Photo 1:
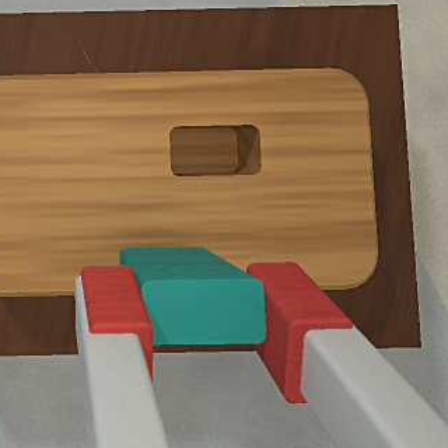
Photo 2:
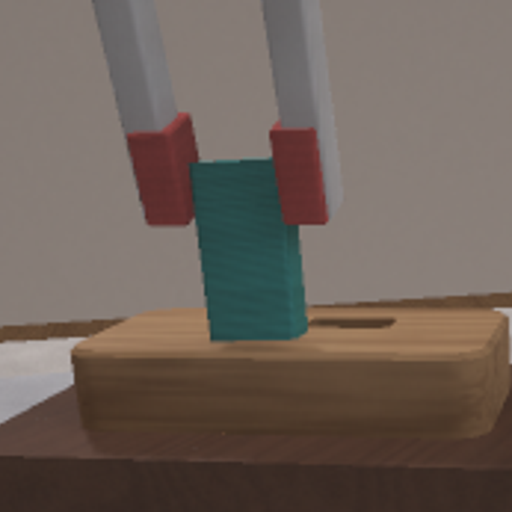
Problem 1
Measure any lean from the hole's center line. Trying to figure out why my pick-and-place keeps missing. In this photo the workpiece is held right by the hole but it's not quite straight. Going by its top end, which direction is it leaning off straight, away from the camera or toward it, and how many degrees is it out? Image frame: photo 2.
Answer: Away from the camera, 2°
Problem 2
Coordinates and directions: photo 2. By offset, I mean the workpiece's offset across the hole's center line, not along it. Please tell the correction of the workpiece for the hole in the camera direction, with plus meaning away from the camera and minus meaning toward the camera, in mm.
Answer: +22 mm
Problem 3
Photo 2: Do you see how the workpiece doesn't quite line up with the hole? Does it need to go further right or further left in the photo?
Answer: It needs to go further right.
